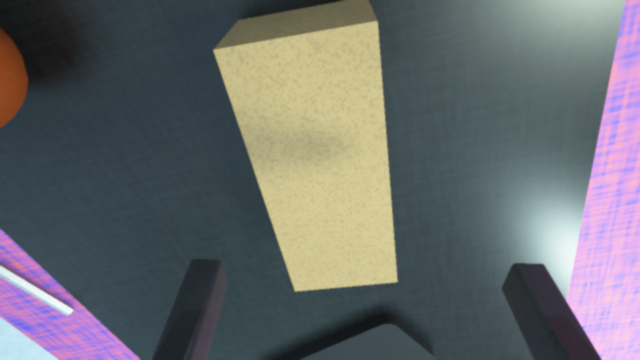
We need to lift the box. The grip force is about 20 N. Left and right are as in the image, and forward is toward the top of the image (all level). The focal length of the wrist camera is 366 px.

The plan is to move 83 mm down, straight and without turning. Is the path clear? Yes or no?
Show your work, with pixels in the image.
Path of the gripper's tip: [364, 274] to [350, 129]
Height above the table: 108 mm to 26 mm
After 65 mm, a finger hits the box at [261, 158].
Answer: No

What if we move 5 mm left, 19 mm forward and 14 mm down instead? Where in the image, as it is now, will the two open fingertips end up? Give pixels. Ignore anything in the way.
[208, 185] and [487, 187]

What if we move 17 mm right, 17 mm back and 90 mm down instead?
[306, 152] and [460, 153]

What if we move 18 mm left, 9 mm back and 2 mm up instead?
[165, 297] and [433, 301]
